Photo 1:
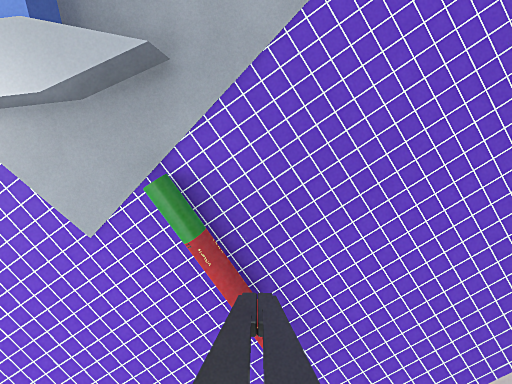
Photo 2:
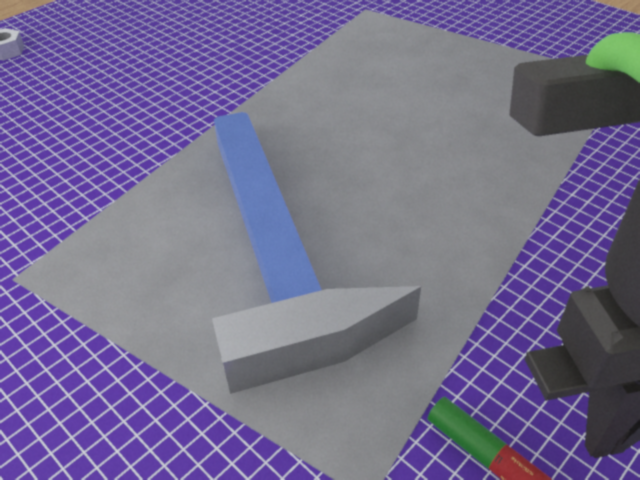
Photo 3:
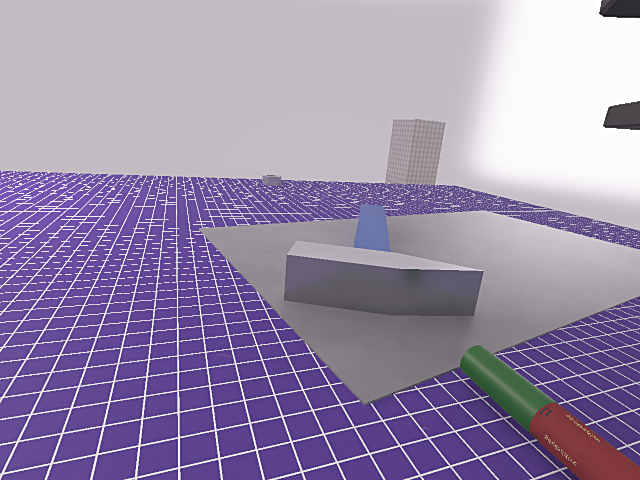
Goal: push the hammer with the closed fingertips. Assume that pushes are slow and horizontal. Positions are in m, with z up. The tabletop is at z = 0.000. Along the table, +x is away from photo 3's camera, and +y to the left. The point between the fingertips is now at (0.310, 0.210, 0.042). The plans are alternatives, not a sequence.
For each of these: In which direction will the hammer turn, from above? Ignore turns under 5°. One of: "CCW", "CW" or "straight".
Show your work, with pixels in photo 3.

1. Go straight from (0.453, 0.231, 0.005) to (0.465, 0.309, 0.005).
Center of mass: (364, 272)
Path: (463, 299) to (349, 284)
The line of the push goes through the center of mass.
That leaves almost no lever to turn it.
Answer: straight

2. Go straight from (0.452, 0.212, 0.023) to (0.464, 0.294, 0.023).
Center of mass: (364, 272)
Path: (495, 278) to (373, 263)
Looking along the push, its line passes 0.001 m right of the center of mass.
That leaves almost no lever to turn it.
Answer: straight

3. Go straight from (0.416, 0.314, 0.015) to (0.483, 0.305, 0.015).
Center of mass: (364, 272)
Path: (348, 301) to (354, 262)
Looking along the push, its line passes 0.008 m left of the center of mass.
Pushing on the left turns it clockwise.
Answer: CW
